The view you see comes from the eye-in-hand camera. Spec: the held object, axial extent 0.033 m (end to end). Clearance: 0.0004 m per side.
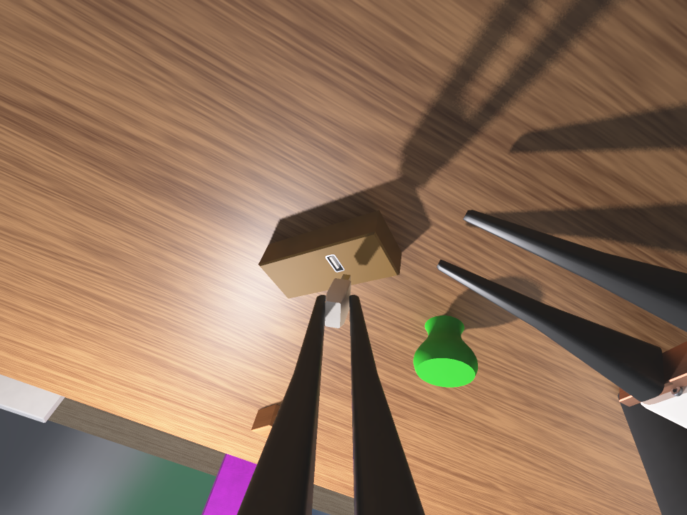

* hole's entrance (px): (335, 263)
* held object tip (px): (346, 283)
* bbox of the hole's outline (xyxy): [326, 254, 343, 271]
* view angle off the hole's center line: 47 degrees
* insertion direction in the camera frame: [0.19, -0.69, 0.70]
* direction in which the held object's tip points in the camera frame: [0.21, -0.41, 0.89]
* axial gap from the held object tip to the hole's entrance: 8.9 mm
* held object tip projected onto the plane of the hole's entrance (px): (349, 272)
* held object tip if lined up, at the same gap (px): (331, 274)
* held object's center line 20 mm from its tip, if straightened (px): (339, 310)
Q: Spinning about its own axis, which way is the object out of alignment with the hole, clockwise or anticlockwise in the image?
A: It's out clockwise.
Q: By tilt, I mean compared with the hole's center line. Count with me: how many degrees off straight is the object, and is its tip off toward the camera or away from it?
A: 19 degrees, away from the camera.
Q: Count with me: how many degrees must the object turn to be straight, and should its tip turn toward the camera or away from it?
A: 19 degrees, toward the camera.
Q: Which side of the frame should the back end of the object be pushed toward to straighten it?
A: Right
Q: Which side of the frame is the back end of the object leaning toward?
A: Left
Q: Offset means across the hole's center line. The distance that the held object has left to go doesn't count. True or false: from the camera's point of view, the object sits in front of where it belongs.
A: False
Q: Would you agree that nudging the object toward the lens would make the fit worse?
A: No
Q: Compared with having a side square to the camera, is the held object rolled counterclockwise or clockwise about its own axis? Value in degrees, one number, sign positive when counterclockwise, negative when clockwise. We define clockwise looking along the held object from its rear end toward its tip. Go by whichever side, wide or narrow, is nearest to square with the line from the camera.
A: +18
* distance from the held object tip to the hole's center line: 10.4 mm
